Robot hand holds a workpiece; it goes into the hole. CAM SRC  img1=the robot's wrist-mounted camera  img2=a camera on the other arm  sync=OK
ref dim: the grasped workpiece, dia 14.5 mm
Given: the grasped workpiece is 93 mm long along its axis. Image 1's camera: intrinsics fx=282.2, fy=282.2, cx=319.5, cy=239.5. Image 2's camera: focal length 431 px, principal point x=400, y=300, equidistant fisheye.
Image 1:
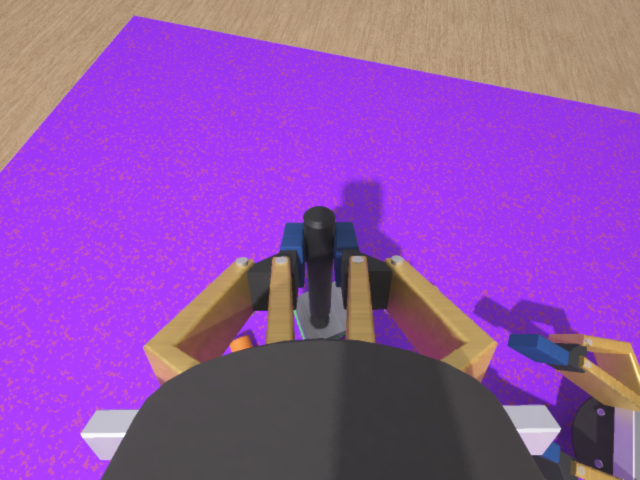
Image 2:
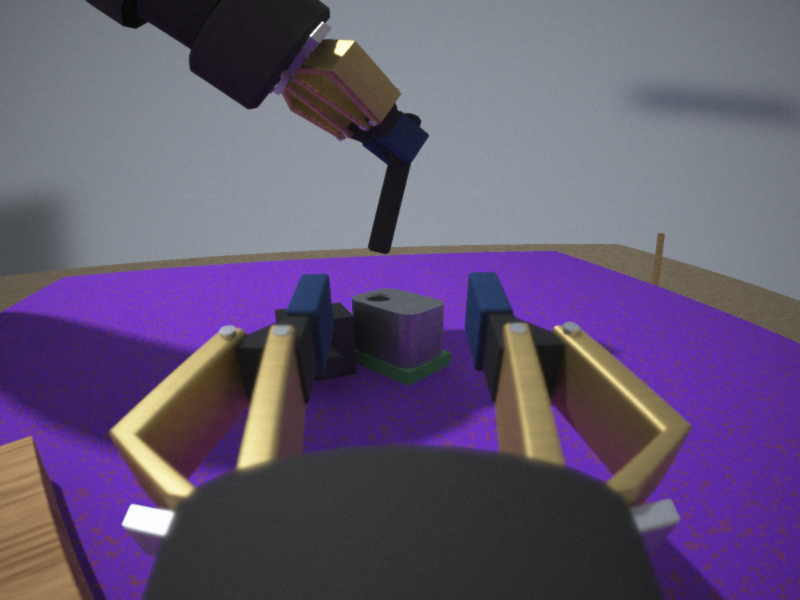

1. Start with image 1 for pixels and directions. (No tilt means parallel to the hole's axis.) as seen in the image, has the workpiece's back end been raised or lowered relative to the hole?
it's been raised.
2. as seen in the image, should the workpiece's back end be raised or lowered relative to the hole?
it should be lowered.
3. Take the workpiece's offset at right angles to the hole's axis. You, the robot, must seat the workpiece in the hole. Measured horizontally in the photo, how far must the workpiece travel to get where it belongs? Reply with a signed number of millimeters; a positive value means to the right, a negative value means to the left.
+2.0 mm
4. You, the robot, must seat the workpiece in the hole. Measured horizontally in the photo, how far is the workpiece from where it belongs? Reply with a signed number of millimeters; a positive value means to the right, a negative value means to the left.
-2.0 mm
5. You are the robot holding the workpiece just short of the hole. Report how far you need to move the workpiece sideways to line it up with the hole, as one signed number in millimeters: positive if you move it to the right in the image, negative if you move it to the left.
+2.0 mm
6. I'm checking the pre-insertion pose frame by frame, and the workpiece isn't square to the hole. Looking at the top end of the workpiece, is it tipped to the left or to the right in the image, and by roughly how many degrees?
To the left, about 4°
